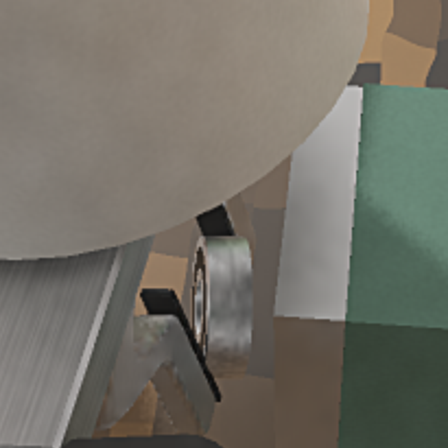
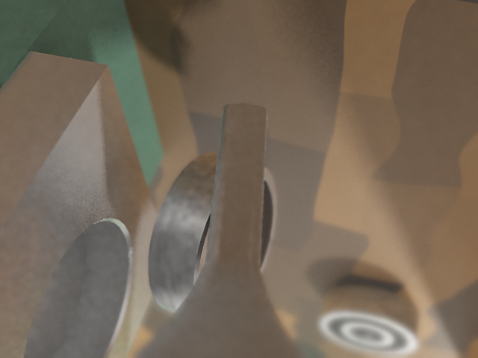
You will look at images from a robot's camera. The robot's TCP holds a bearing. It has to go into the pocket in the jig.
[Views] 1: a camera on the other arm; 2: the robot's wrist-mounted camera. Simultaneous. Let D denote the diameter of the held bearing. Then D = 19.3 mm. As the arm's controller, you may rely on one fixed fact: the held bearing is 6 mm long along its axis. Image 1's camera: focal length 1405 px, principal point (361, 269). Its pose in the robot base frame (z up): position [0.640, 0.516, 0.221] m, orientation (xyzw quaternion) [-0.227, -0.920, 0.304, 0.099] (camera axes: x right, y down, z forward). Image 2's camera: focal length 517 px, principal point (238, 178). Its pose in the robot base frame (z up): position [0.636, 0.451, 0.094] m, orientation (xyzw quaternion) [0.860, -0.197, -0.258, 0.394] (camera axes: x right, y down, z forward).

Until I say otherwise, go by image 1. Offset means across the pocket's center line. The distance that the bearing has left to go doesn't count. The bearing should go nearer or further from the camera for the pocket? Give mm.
Nearer, 13.1 mm.
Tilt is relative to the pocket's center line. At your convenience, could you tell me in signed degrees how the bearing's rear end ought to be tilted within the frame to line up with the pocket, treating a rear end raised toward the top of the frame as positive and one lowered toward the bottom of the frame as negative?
+2.9°
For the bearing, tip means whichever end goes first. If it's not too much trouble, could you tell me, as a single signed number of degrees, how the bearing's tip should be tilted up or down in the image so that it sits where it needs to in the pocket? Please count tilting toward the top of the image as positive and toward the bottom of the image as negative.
-2.9°
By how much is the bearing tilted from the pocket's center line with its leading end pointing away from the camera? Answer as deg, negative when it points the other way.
13.1
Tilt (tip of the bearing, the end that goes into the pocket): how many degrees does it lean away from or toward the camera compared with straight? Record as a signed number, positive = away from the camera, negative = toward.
13.1°
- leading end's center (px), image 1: (241, 307)
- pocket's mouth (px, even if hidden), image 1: (288, 268)
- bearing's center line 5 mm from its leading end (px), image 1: (205, 307)
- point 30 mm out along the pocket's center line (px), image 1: (51, 251)
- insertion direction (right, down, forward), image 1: [1.00, 0.07, 0.00]
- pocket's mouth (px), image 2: (87, 316)
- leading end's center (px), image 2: (198, 232)
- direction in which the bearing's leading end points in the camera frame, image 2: [-0.88, -0.22, 0.43]
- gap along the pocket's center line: 0.0066 m
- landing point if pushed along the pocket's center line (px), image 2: (147, 219)
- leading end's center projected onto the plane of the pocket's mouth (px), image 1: (290, 311)
